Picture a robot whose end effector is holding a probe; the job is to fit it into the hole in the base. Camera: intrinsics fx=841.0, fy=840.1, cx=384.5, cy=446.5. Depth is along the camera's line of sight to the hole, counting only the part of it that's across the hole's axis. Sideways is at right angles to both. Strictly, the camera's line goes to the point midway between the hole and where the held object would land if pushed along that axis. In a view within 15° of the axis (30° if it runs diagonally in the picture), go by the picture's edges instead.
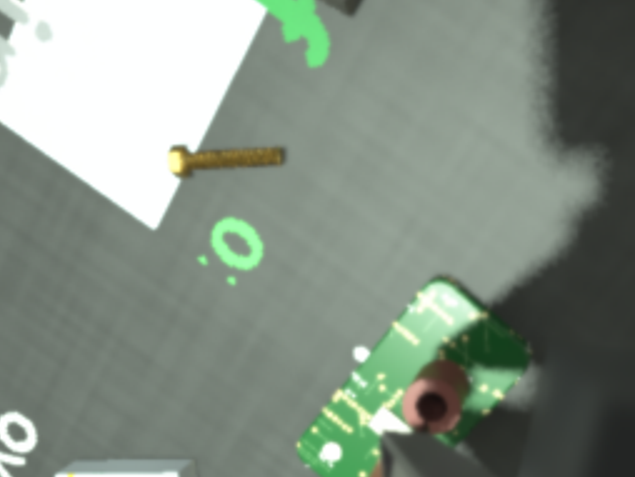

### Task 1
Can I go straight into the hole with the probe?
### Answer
Yes. It's lined up and straight, so guide it straight in.
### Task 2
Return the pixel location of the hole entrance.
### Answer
(431, 407)
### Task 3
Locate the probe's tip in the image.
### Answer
(426, 423)
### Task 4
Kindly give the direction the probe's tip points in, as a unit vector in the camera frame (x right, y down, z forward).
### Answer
[0.20, -0.35, 0.92]
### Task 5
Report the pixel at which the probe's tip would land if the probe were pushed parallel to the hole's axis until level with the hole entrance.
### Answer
(433, 409)
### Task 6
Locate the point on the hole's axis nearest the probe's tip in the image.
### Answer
(424, 421)
